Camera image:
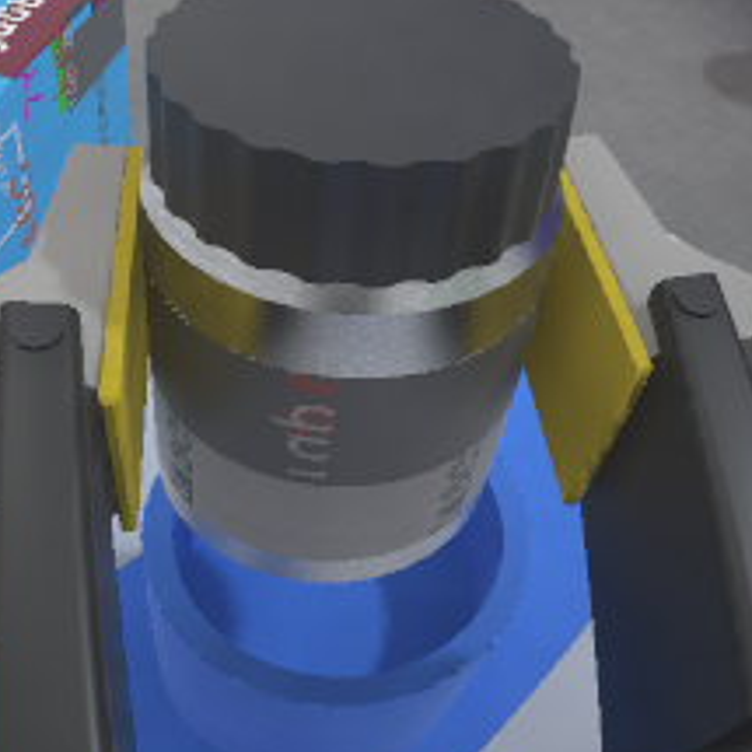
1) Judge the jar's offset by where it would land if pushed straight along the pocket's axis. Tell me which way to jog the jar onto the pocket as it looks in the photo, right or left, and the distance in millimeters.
Right, 4.3 millimeters
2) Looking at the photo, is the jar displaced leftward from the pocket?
Yes
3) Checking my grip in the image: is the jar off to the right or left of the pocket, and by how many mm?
Left, 4.3 mm
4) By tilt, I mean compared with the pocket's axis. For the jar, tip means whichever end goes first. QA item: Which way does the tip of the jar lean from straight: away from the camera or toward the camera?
The tip leans 4.3° toward the camera.
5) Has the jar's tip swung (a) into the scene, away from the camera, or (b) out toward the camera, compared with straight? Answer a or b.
b
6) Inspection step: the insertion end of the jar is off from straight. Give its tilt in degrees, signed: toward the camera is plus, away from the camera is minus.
4.3°
